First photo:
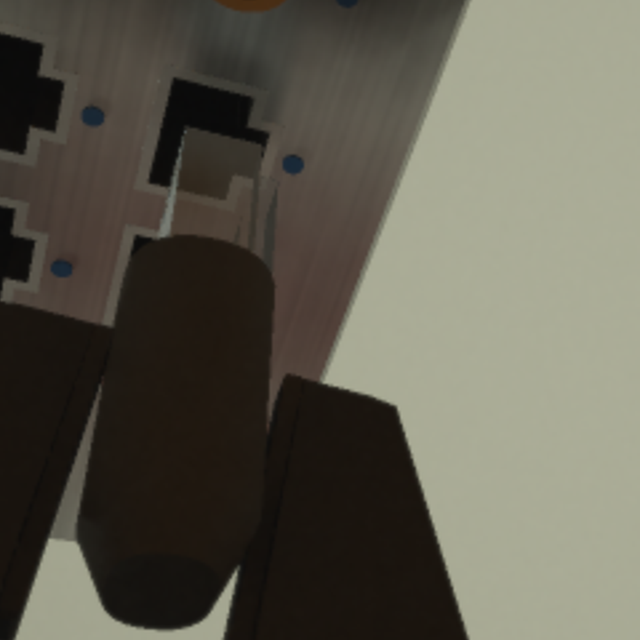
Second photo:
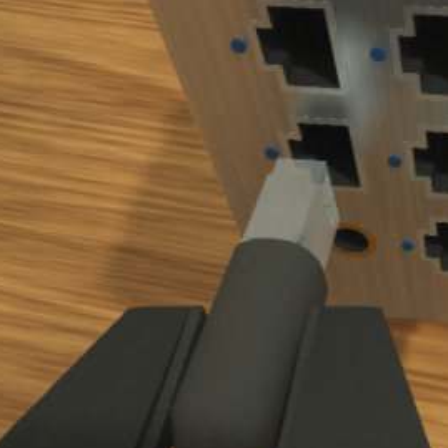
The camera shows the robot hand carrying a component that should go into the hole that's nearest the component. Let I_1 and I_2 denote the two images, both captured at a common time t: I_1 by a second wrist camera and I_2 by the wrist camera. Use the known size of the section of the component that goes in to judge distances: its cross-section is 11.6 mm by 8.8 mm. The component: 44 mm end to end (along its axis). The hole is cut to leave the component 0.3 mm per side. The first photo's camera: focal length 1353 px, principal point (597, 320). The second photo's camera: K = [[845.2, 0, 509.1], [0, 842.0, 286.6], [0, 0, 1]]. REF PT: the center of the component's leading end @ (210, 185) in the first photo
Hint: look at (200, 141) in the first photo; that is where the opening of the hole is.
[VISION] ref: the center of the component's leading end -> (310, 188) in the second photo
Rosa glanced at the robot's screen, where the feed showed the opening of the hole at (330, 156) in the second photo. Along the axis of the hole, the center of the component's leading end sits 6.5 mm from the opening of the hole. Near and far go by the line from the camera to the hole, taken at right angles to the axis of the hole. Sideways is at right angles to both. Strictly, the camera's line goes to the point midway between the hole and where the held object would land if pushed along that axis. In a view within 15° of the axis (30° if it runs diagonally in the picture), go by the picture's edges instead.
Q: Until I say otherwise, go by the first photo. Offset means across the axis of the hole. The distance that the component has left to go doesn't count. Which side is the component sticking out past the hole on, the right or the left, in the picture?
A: right

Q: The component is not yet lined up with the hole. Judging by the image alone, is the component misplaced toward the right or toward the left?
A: Toward the right
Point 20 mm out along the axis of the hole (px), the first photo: (181, 282)
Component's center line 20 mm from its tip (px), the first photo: (191, 338)
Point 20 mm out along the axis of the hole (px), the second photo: (295, 261)
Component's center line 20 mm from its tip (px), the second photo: (272, 300)
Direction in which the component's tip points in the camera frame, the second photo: [0.10, -0.79, 0.61]
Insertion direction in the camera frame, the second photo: [0.10, -0.79, 0.61]
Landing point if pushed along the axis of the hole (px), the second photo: (321, 156)
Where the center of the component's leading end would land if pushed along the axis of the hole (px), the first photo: (215, 143)

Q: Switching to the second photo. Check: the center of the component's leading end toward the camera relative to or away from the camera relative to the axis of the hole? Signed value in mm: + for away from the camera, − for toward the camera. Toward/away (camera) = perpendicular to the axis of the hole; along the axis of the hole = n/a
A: +0.7

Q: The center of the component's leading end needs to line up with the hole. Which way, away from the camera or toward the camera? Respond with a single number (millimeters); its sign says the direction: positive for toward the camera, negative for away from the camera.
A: +0.7

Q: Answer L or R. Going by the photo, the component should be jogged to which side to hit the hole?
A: R

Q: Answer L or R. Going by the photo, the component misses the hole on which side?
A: L
